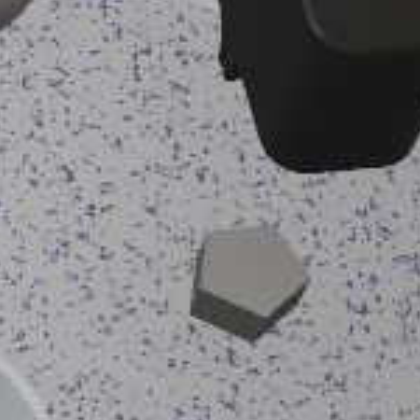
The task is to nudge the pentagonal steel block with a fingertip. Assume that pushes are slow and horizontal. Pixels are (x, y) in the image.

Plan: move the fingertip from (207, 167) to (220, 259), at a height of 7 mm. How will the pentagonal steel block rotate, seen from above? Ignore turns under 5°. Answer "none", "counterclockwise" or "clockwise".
counterclockwise
